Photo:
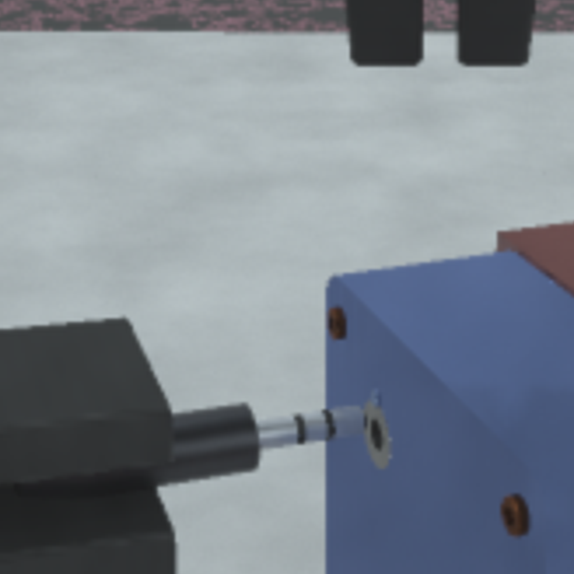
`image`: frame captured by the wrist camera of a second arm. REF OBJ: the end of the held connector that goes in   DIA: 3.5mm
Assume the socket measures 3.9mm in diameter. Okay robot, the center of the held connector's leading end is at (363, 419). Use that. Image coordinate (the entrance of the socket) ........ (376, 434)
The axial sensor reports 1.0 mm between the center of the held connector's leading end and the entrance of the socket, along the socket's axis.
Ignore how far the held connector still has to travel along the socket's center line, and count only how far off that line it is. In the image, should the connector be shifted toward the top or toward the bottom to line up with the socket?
Toward the bottom
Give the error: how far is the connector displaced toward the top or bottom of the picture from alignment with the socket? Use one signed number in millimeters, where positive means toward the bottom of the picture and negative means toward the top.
-2.0 mm
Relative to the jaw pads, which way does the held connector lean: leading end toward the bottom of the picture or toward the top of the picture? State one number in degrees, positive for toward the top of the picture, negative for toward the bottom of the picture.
0
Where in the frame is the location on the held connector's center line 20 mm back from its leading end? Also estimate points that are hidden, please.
(198, 445)
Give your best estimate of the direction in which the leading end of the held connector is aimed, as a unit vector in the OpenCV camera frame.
[0.92, -0.14, 0.37]
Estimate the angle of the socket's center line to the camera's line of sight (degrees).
70°
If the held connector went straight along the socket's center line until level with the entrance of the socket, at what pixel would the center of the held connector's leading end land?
(371, 417)
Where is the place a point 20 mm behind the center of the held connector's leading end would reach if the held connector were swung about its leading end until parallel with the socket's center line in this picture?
(198, 448)
